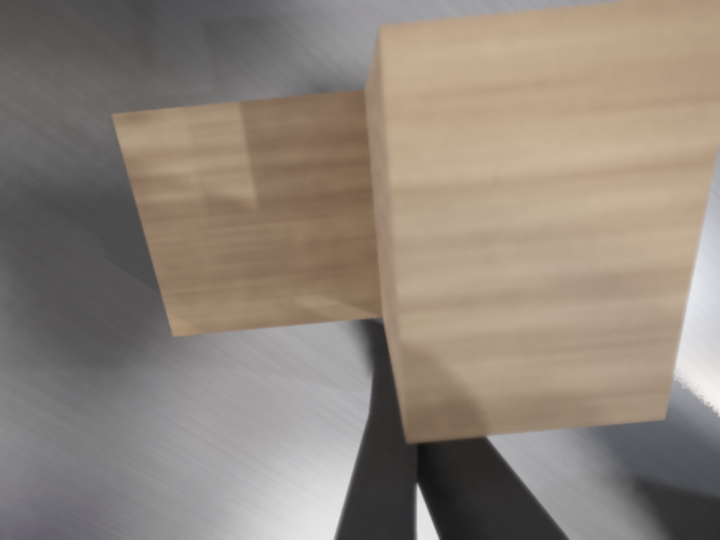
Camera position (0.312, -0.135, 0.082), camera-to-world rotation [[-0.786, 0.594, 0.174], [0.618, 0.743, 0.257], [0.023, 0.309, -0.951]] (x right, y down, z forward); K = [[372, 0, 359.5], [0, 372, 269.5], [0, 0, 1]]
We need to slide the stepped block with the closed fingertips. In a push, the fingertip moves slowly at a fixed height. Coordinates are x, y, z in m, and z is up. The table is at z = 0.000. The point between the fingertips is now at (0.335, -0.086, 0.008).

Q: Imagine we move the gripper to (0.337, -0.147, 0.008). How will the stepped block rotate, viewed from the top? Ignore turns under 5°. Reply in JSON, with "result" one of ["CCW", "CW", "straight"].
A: {"result": "CW"}

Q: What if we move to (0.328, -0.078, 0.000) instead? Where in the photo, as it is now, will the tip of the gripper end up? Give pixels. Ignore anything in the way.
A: (440, 376)
